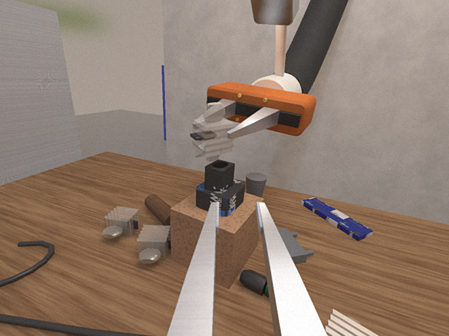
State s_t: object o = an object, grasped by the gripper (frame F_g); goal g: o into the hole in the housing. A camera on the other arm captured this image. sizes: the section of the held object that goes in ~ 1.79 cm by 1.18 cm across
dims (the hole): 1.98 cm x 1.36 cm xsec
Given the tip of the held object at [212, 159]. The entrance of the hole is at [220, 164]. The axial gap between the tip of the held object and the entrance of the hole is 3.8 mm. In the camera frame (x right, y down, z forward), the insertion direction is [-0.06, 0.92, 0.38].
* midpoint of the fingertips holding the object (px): [210, 131]
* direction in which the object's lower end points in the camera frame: [-0.07, 0.86, 0.50]
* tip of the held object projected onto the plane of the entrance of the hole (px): [211, 162]
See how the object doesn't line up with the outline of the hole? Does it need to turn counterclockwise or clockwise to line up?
counterclockwise
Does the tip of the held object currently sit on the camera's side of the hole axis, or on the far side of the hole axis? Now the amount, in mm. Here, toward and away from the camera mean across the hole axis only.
Can't tell exactly from this view: probably between 4 mm to the camera's side and 8 mm to the far side. I'd look again from closer, or from another side.
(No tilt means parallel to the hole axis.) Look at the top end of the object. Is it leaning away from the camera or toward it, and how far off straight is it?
Toward the camera, 7.8 degrees
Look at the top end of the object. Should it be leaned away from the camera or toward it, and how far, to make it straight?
Away from the camera, 7.8 degrees
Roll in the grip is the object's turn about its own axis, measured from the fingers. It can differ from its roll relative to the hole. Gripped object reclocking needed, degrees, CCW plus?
+26.4°
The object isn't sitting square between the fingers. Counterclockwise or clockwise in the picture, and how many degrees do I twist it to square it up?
Counterclockwise, 26.4°
